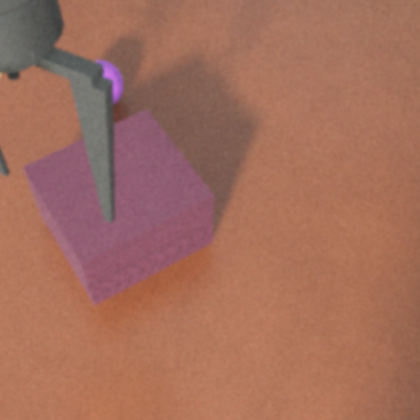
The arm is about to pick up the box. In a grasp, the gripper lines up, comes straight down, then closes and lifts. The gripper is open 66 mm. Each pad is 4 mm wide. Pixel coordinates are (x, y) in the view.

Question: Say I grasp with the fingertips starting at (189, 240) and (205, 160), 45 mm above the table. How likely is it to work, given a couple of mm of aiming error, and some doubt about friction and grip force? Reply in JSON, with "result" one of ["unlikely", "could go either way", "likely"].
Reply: {"result": "unlikely"}
